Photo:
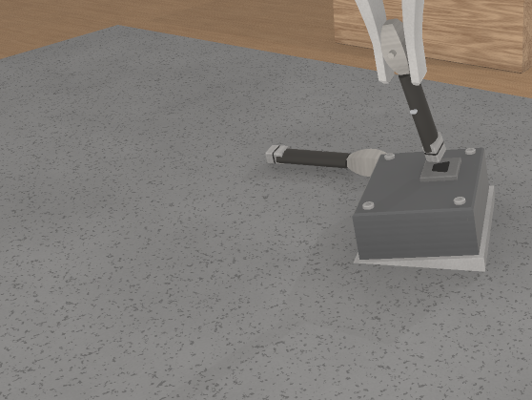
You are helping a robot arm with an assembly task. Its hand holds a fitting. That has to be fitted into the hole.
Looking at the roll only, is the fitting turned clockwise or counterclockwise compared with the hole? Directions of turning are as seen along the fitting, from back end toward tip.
Clockwise
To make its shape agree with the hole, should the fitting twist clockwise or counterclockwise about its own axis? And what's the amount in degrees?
Counterclockwise, 13 degrees
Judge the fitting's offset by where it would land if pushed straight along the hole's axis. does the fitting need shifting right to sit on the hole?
yes
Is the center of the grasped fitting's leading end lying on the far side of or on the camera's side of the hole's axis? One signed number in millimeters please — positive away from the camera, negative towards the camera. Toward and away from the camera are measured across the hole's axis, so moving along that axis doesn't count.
+4
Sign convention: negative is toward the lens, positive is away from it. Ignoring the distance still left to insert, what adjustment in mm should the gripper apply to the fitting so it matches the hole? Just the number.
-4
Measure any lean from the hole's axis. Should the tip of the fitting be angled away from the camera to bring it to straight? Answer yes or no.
no
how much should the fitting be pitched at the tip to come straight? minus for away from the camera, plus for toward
+6°
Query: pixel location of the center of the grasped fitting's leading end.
(436, 156)
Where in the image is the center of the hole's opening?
(440, 167)
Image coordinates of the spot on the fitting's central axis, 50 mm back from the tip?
(399, 49)
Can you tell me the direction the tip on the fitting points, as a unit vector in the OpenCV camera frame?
[0.31, 0.87, 0.38]
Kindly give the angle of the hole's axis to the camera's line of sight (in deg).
67 degrees
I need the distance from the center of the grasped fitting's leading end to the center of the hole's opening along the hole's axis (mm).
3 mm
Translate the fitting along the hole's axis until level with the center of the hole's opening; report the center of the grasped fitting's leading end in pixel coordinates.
(437, 164)
